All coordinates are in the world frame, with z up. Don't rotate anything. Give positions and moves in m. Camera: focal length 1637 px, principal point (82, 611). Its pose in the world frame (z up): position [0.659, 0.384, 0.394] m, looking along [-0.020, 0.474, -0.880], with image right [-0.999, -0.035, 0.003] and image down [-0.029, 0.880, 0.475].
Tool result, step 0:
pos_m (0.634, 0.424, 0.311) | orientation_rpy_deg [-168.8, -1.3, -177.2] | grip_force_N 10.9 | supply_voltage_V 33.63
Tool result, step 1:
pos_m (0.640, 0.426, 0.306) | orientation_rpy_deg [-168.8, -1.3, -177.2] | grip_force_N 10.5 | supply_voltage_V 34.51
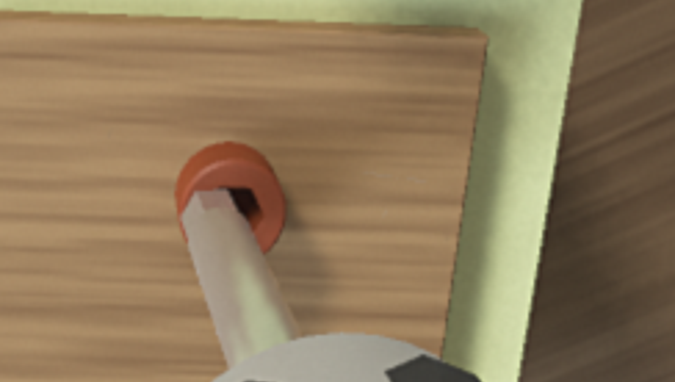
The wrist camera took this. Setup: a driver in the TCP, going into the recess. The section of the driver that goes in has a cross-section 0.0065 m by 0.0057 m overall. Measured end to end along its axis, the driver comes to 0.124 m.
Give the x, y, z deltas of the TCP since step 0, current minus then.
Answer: (0.006, 0.002, -0.005)
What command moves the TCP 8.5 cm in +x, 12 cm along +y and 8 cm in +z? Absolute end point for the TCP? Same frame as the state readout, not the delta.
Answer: (0.725, 0.546, 0.386)
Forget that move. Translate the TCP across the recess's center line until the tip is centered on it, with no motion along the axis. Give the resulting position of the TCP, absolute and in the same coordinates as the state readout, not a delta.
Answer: (0.638, 0.426, 0.306)
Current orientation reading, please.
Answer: [-168.8, -1.3, -177.2]
